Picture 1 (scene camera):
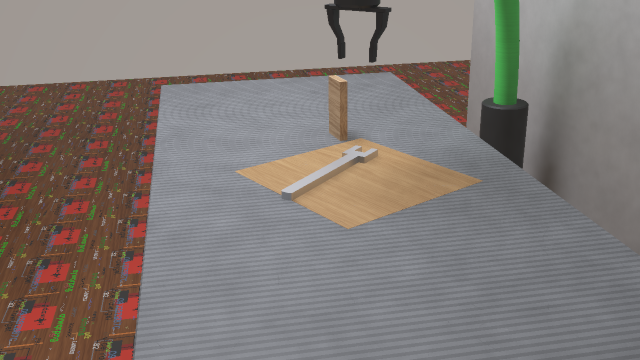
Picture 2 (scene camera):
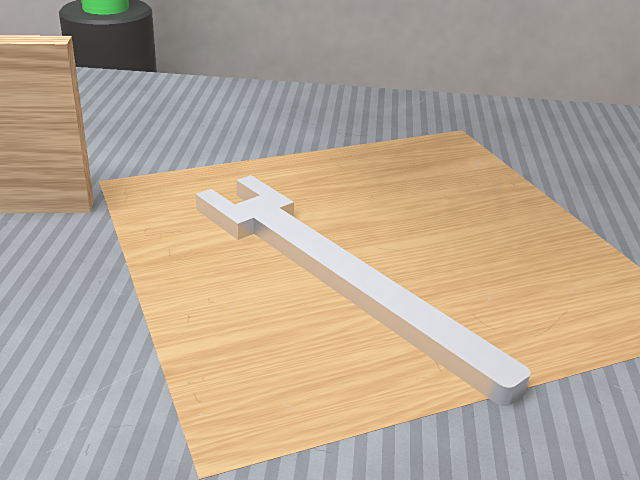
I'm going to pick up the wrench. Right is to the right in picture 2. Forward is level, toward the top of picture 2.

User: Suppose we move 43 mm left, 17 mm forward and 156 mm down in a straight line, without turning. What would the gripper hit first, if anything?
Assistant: Nothing
